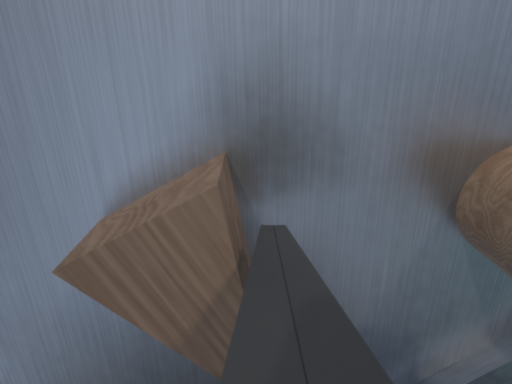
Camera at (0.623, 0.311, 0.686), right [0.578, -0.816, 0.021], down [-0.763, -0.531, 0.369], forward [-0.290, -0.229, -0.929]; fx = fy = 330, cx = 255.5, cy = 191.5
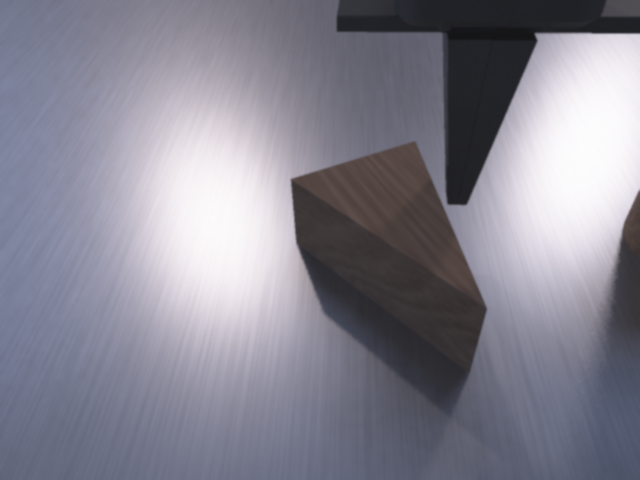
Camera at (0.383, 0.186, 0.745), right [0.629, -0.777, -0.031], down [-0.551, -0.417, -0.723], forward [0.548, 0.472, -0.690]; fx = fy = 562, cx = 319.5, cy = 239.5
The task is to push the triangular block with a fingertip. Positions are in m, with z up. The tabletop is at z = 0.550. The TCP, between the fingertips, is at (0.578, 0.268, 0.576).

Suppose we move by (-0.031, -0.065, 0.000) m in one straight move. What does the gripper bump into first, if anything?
Nothing
